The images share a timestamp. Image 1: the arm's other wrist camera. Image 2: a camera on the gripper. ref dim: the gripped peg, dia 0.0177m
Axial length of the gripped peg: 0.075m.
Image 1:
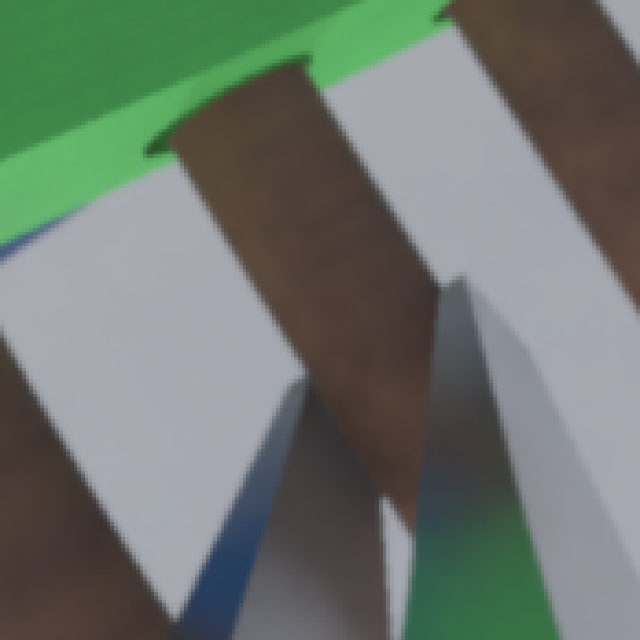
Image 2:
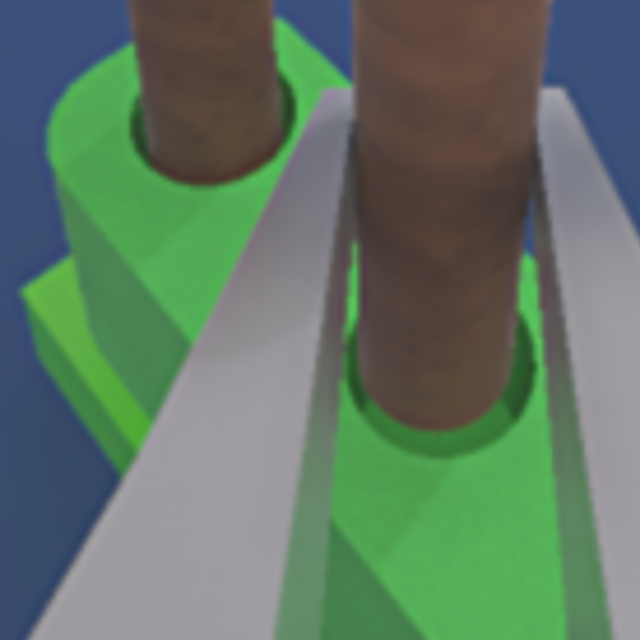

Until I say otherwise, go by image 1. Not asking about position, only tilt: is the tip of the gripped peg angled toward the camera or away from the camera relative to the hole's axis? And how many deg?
0 degrees
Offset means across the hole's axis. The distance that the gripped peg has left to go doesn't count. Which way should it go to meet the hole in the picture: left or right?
Left
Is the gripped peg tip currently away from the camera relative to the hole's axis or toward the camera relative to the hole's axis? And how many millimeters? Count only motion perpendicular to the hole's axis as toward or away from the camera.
away, 0.3 mm
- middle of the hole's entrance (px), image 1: (228,106)
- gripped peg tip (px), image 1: (236,104)
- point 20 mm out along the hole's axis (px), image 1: (322,261)
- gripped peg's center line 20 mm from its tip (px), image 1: (329,259)
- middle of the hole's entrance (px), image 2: (440,358)
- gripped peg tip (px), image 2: (434,353)
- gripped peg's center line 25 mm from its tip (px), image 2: (440,227)
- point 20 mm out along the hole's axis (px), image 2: (445,260)
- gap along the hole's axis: 0.2 mm
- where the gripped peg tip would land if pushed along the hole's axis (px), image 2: (434,353)
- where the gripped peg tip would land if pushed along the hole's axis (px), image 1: (235,103)
